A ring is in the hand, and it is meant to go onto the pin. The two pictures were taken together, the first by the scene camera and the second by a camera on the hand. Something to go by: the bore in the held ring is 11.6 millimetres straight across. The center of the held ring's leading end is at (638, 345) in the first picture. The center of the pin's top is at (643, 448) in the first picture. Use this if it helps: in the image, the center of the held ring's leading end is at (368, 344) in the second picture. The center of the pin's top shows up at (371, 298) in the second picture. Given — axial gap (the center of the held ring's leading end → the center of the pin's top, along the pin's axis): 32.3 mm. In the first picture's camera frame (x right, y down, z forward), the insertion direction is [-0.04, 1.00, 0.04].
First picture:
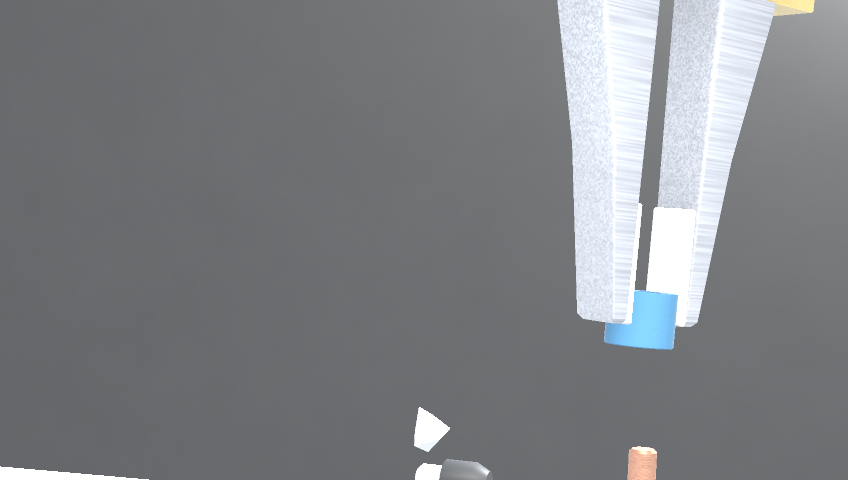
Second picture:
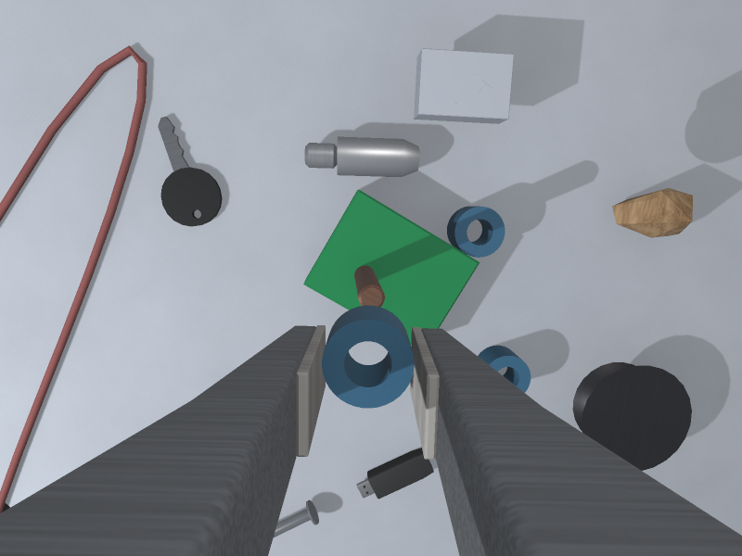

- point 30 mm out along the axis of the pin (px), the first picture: (647, 355)
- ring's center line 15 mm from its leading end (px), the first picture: (642, 299)
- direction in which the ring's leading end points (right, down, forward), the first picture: [-0.09, 1.00, 0.01]
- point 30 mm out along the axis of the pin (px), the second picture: (378, 318)
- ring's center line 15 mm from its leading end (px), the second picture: (368, 361)
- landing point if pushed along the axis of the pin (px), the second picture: (363, 318)
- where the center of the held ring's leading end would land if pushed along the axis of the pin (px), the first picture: (633, 444)
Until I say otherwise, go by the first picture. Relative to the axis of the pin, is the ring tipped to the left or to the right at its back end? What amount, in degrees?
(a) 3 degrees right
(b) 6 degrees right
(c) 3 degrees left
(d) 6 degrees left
a
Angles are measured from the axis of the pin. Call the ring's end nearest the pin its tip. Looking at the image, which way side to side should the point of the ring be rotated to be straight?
Right
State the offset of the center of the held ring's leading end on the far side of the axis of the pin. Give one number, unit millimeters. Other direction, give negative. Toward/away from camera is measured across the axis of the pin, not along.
6.8
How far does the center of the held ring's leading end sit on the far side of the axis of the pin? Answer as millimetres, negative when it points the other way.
6.8
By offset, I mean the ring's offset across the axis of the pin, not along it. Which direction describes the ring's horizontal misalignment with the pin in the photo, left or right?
Left
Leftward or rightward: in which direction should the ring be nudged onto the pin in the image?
Rightward
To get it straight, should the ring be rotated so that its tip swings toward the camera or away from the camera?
Away from the camera
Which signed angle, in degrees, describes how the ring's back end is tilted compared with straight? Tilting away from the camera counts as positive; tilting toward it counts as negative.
+2°
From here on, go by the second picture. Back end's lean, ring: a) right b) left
b
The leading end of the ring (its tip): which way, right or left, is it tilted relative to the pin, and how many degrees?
Right, 3°
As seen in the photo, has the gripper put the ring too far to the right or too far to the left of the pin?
It has put it too far to the left.
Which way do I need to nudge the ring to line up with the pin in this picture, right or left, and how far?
Right, 2.9 mm
